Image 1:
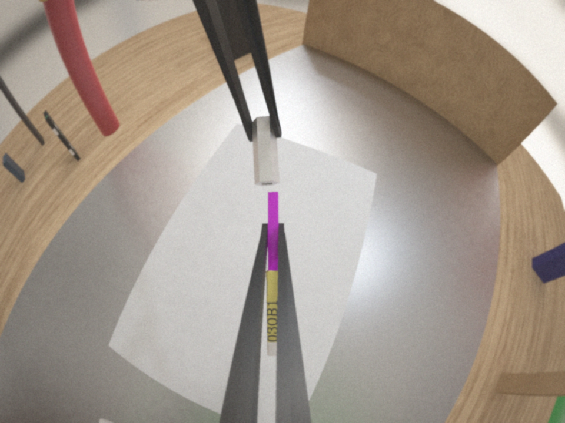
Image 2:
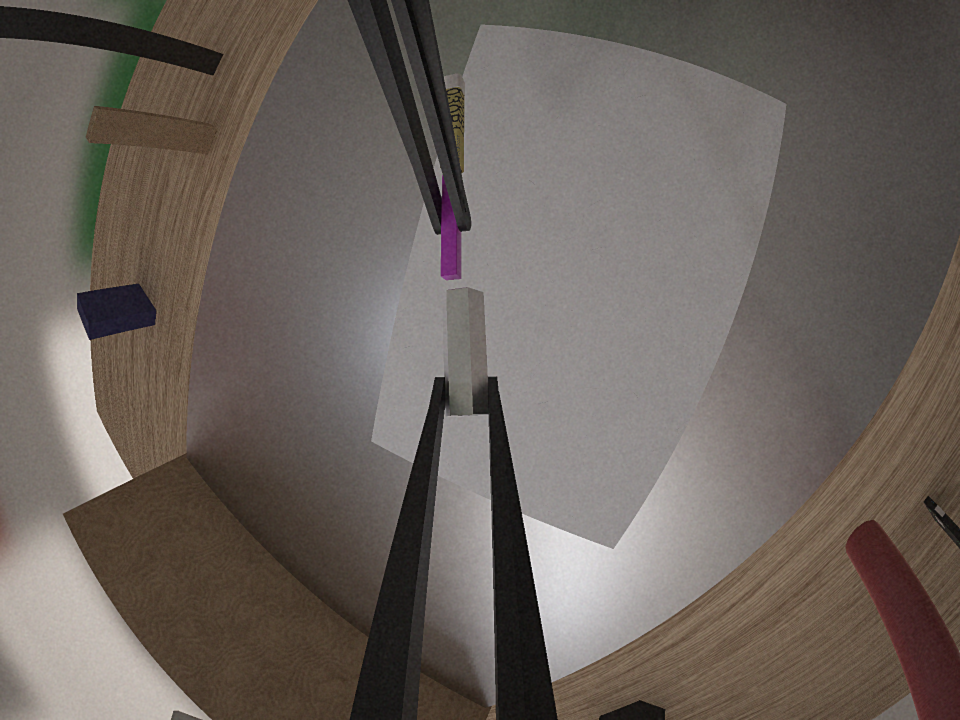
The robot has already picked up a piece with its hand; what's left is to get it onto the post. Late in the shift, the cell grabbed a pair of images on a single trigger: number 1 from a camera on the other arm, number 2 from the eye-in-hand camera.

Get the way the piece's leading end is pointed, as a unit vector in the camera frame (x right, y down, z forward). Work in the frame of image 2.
[-0.04, -0.98, 0.18]
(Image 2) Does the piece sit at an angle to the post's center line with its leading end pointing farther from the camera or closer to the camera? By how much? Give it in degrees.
6° farther
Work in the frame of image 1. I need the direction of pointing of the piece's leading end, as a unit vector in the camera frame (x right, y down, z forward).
[0.07, 0.99, -0.08]
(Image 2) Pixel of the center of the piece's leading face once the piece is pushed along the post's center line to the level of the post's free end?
[462, 277]
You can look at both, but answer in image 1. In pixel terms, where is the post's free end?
[273, 192]
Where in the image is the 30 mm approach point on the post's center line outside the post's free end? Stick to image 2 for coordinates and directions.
[451, 358]
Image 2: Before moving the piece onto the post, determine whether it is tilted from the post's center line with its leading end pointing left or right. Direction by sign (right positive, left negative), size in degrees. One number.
-1
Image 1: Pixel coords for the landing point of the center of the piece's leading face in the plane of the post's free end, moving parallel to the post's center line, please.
[267, 193]
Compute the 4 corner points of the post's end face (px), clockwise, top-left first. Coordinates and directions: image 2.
[440, 276], [456, 274], [462, 278], [446, 280]
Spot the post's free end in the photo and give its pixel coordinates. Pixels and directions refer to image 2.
[451, 277]
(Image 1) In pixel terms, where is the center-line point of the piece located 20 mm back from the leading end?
[265, 153]
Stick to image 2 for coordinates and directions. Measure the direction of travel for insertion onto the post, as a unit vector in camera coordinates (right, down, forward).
[-0.01, -1.00, 0.07]
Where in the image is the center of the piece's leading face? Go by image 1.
[267, 183]
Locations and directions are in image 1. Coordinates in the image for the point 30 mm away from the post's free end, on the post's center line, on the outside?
[273, 148]
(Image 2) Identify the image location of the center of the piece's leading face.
[462, 294]
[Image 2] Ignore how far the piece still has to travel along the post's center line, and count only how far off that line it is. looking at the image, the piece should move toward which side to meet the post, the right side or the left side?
the left side
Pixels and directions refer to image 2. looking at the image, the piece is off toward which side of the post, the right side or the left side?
the right side
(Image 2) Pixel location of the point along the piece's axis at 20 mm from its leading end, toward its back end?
[464, 347]
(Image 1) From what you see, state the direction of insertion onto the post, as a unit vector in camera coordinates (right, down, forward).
[0.01, 0.98, -0.18]
